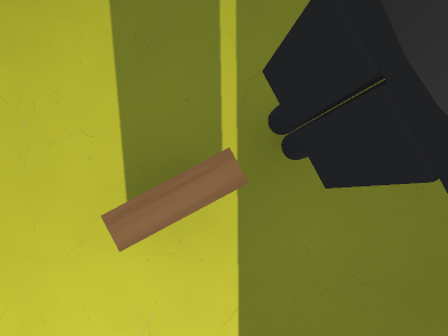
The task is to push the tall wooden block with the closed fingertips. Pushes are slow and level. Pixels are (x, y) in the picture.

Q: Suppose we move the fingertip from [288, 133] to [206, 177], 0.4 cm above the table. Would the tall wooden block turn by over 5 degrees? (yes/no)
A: no
